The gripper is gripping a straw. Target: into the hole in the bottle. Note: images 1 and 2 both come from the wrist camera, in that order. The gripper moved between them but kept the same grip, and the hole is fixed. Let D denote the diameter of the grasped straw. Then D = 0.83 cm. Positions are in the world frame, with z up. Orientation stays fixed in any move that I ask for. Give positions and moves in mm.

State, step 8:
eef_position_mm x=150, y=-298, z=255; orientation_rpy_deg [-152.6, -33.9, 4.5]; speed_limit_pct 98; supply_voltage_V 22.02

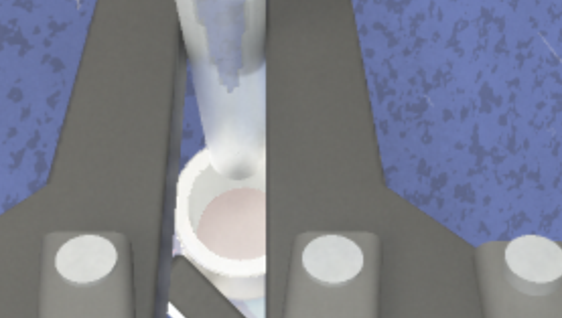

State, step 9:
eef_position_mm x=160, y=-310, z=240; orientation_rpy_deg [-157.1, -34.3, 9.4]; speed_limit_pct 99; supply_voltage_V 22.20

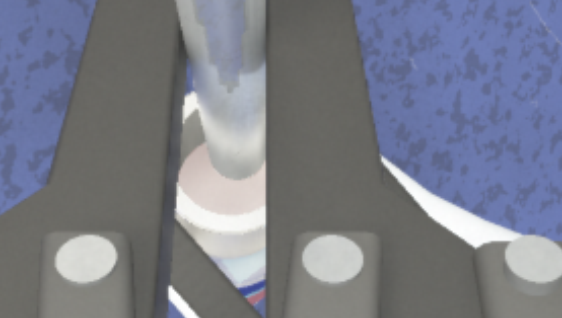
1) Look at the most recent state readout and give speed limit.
99%
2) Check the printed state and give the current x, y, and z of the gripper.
x=160, y=-310, z=240
